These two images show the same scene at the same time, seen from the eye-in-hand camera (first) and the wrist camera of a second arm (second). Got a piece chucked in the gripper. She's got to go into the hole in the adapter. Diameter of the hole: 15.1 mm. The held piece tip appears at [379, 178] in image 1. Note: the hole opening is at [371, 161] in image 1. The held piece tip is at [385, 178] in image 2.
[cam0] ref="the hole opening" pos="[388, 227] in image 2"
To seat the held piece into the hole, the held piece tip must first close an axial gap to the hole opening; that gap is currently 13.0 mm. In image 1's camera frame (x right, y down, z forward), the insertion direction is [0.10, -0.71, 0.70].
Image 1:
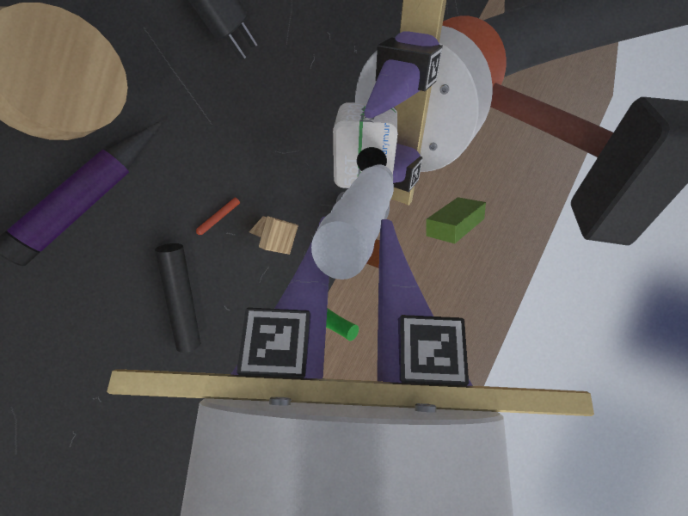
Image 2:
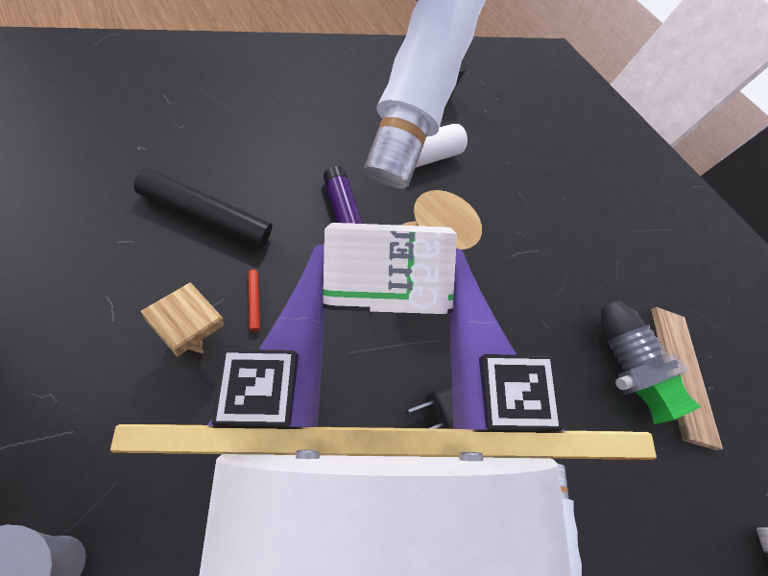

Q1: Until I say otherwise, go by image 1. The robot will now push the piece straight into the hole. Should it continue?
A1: Not yet. Swing the piece's rear end 7° right and 18° farther from the camera, pivoting on its tip. Move the piece 0.004 m left and 0.001 m closer to the camera. Then push it straight in.

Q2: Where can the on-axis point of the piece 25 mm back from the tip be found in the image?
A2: [371, 193]

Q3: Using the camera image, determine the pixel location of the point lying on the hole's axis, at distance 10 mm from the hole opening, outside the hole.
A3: [370, 172]

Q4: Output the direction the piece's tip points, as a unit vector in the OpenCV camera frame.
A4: [0.22, -0.44, 0.87]

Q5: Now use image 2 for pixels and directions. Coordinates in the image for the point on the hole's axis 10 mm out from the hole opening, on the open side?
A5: [389, 192]

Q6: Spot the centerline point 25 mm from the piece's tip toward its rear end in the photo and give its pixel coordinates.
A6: [416, 95]

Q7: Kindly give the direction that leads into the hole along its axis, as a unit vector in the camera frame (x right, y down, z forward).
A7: [-0.04, 0.99, 0.10]

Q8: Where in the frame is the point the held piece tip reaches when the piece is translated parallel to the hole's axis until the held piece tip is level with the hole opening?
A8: [383, 225]

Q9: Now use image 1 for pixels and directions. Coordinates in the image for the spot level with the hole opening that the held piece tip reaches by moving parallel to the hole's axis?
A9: [380, 164]

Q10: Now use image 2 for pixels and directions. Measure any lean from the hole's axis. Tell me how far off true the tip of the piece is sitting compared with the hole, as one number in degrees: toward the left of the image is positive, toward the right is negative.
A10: 18°
